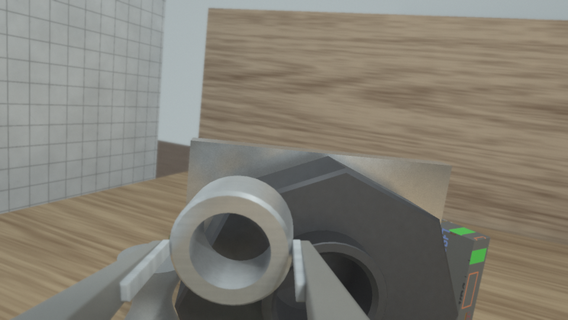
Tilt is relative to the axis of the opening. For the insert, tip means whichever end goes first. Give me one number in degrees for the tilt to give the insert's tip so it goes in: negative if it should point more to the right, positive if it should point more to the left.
+10°

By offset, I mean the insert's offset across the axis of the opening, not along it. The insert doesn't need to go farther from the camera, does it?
Yes, it does.

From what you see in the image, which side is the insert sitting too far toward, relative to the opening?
The left

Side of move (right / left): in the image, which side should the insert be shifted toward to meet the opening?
Right
